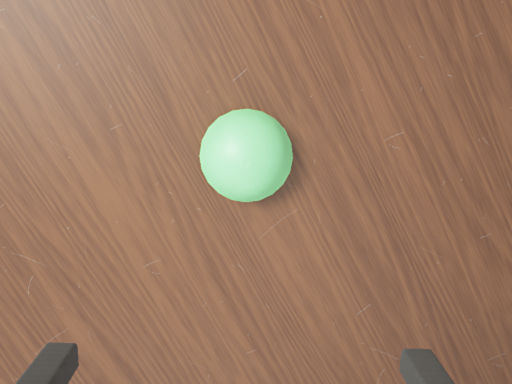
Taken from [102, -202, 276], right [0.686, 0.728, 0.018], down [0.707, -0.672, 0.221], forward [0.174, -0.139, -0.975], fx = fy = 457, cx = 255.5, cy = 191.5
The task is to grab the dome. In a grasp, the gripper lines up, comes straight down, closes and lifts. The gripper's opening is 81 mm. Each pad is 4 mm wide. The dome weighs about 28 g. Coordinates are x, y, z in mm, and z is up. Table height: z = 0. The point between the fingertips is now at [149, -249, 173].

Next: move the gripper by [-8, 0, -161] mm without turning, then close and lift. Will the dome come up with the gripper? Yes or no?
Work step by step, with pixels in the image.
Open fingertips: [166, 190] and [303, 194]
Their height above the table: 11 mm
Way in: clear.
The fingers overlap it by 10 mm from their tips.
They only catch its edge, so the first finger pushes it aside.
Answer: No
